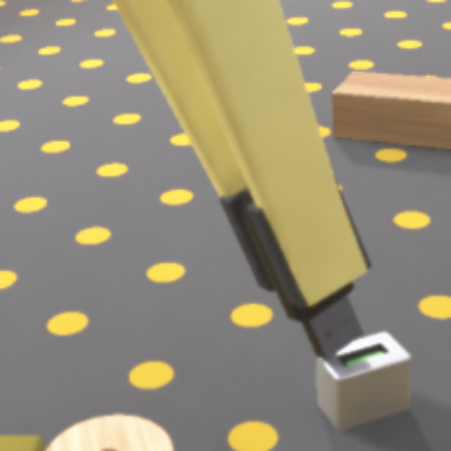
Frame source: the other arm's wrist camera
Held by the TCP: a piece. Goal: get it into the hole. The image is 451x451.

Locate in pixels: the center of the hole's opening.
[363, 354]
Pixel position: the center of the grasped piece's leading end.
[340, 346]
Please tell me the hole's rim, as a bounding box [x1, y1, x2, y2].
[335, 342, 391, 366]
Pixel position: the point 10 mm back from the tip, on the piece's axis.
[325, 310]
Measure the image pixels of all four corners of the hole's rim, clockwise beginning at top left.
[335, 355], [380, 342], [391, 352], [344, 366]
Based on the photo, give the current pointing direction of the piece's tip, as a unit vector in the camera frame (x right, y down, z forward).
[0.41, 0.87, 0.29]
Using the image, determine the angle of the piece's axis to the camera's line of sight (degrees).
63.8°
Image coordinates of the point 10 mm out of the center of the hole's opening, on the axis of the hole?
[363, 318]
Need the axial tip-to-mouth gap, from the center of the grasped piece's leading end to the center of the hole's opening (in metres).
0.002 m
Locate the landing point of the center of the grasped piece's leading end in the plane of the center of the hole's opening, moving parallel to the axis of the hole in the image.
[340, 352]
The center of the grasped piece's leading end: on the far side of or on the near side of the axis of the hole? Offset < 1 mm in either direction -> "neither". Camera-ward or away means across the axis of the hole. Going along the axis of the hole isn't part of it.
neither
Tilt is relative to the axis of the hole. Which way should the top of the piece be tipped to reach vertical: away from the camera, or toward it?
toward
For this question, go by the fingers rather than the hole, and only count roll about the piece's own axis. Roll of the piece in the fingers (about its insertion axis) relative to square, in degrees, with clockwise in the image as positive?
-7.2°
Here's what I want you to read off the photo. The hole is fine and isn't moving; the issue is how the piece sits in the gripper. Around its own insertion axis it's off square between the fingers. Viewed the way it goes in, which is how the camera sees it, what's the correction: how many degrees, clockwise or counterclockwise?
7.2 degrees clockwise
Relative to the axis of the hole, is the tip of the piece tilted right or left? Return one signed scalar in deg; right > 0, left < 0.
20.8
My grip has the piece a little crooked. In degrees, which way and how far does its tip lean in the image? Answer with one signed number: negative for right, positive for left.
-20.8°
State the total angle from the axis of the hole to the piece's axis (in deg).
21.7°
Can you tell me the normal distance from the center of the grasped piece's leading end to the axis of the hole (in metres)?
0.005 m
